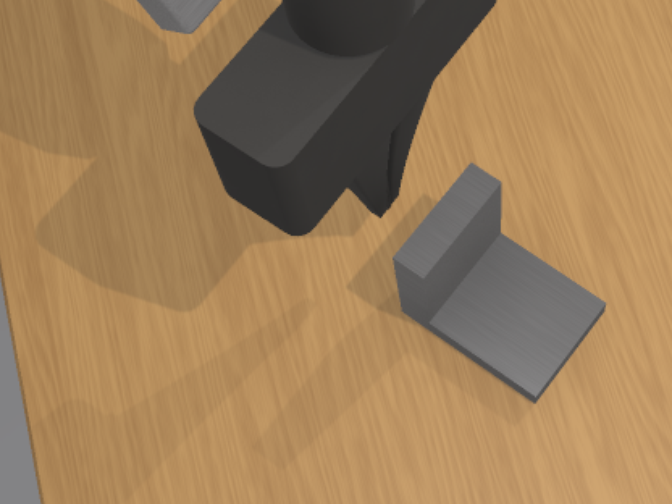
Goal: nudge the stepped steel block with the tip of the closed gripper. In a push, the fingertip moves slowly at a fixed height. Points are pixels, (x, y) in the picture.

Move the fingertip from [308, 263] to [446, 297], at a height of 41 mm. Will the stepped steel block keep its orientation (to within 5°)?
No

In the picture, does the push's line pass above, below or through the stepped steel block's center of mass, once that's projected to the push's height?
Below it

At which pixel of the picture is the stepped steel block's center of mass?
[476, 275]

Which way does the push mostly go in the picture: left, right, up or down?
right
